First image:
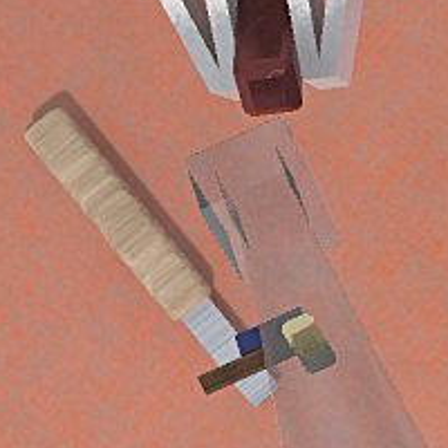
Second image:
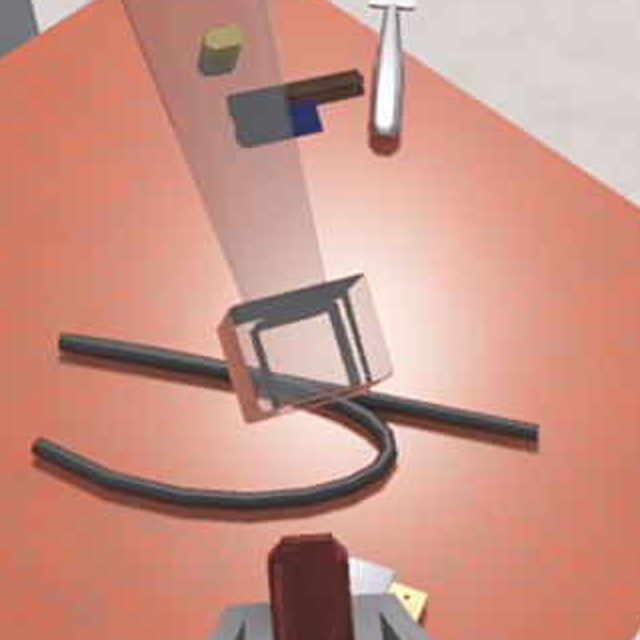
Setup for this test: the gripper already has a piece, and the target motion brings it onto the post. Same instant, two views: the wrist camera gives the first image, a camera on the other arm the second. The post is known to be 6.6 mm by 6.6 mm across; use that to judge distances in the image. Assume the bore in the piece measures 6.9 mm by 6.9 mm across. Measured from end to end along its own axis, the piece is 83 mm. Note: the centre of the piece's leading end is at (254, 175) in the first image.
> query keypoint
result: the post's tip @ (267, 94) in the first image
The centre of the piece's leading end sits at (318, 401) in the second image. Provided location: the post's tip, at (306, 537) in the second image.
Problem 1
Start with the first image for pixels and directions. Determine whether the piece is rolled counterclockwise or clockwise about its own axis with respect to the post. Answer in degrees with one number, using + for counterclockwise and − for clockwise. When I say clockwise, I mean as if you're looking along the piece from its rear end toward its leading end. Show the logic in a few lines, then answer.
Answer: Across its leading end, its midline runs from (205, 197) to (303, 153)
Matched to the post, that would run from (202, 189) to (306, 160)
So it's rolled about 11° counterclockwise
Answer: 11
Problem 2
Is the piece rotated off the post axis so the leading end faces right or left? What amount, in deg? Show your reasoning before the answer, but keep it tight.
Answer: Leading end at (254, 175)
30 mm back along its center line: (326, 377)
If it were straight, that would be at (246, 364)
The difference has a component of 80.9 px right
At about 11.09 px/mm, that's 80.9 / 11.09 = 7.3 mm
Its rear end leans asin(7.3 / 30) = 14° that way, so its leading end points left
Answer: 14 degrees left
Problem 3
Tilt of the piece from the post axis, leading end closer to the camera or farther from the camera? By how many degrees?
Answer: 3 degrees closer
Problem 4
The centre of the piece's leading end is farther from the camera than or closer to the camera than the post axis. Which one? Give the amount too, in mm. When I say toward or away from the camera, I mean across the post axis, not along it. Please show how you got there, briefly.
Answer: The first image: leading end at (254, 175), post at (267, 94)
The second image: leading end at (318, 401), post at (306, 537)
Let g be the gap along the axis, d the offset away from the first image's camera, and s the offset to the right in the first image
s ≈ -1.0 mm
In the first image it looks 8.2 mm out along the axis: 0.51 g + 0.86 d + 0.01 s = 8.2
In the second image it looks 11.1 mm out along the axis: 0.99 g + 0.15 d + 0.04 s = 11.1
Solving: g = 10.8 mm, d = 3.2 mm
Answer: 3.2 mm farther
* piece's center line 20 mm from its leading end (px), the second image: (246, 164)
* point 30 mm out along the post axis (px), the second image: (277, 157)
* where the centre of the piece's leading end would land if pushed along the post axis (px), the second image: (327, 531)
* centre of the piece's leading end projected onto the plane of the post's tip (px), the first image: (257, 118)
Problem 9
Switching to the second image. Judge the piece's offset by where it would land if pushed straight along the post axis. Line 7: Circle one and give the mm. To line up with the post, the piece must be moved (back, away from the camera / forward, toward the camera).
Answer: Forward, toward the camera, 2.7 mm
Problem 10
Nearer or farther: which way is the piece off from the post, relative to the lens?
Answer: Farther
